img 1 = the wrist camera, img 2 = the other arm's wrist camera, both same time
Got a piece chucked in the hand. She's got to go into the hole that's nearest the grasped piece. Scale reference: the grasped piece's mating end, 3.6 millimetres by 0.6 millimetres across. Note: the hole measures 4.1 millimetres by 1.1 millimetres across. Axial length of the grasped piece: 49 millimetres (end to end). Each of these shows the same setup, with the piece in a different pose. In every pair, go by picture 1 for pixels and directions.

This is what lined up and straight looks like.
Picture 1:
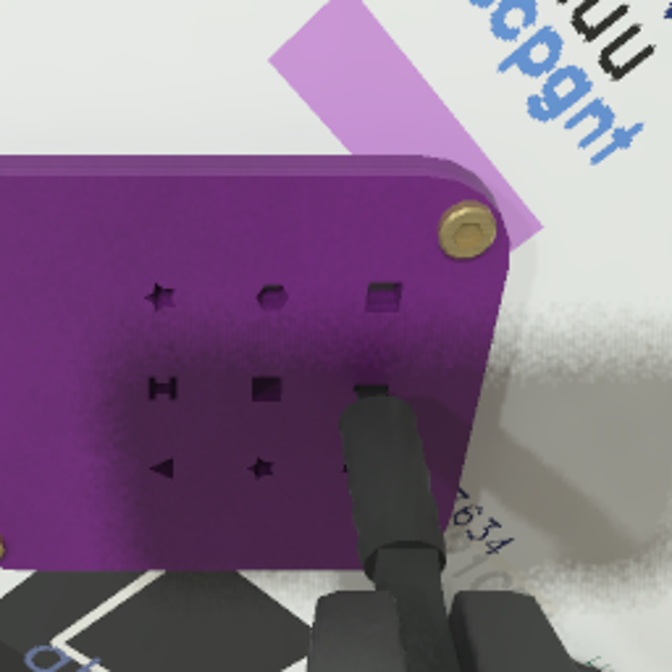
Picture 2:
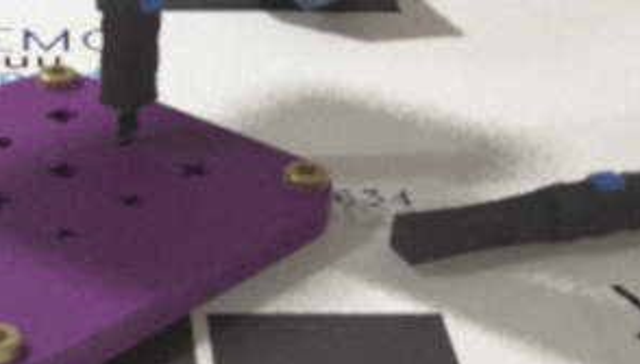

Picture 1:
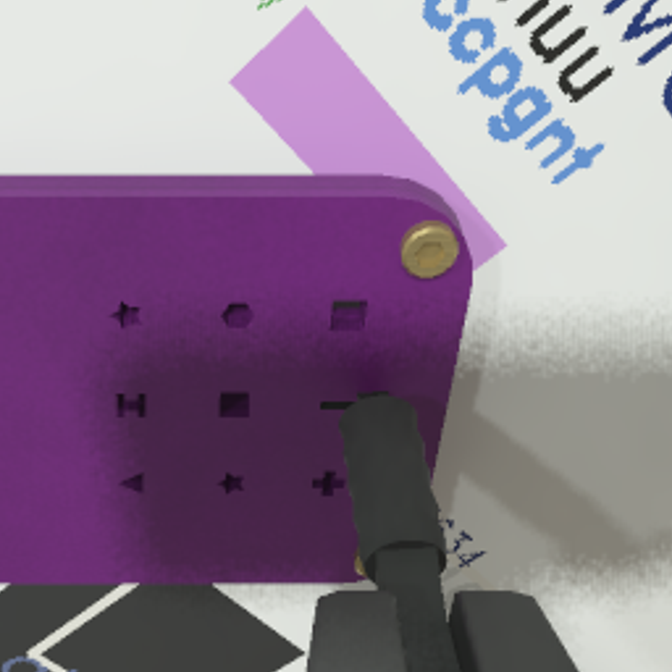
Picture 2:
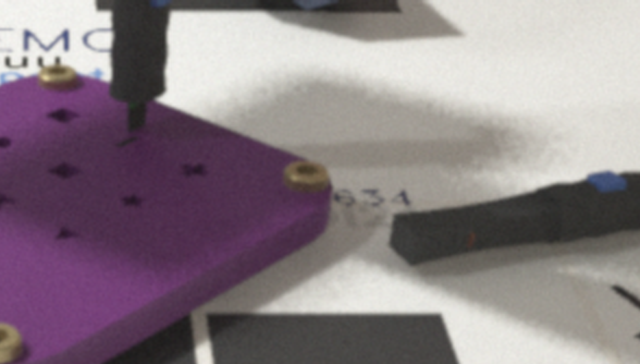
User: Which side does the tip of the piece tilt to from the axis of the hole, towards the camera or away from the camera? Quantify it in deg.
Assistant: 0 deg
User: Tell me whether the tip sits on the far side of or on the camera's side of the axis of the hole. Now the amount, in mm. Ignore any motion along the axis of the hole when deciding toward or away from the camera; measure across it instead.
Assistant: 0.8 mm to the camera's side
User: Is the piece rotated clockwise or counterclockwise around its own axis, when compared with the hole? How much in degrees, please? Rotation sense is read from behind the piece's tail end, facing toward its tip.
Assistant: 4 deg counterclockwise
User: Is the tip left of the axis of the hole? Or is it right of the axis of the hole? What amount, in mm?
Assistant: 4.1 mm right
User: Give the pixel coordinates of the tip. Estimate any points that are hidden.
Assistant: (372, 393)
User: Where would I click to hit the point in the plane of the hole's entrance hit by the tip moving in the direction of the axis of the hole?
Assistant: (372, 392)
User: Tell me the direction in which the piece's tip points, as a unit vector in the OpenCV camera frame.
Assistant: [0.00, -0.72, 0.69]
